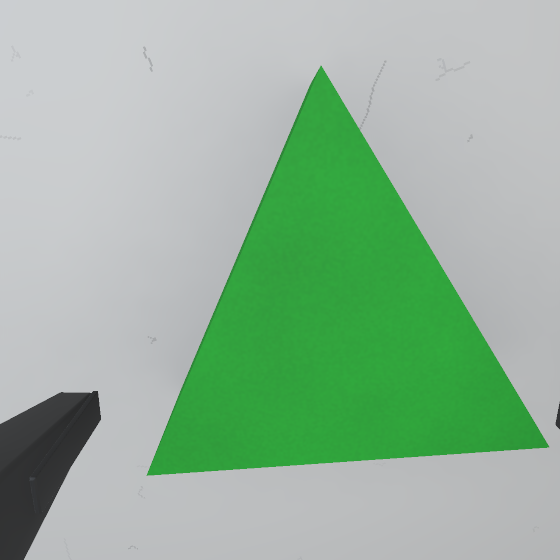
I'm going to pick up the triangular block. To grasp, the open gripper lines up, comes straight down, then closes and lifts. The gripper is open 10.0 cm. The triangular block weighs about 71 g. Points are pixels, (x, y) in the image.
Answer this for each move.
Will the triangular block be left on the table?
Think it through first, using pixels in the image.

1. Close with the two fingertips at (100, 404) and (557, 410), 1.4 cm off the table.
Way in: clear.
The fingers overlap it by 1.8 cm from their tips.
Width at the pads: 7.3 cm
Once gripped, the pads press on it about 10° from head-on.
Weight: about 71 g
Center of mass: (330, 317), 2.2 cm horizontally from the middle of where it's gripped
The pads can hold that.
Answer: No.
